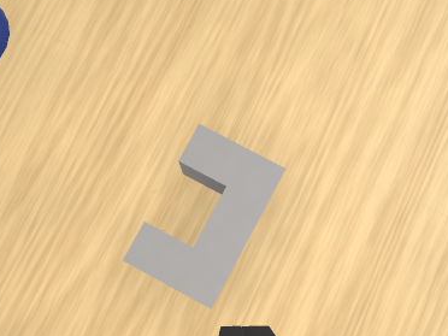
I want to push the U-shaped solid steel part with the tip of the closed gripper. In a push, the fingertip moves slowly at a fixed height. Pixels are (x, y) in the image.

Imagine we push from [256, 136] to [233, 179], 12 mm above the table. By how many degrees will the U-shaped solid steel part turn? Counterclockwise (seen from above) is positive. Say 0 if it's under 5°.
0
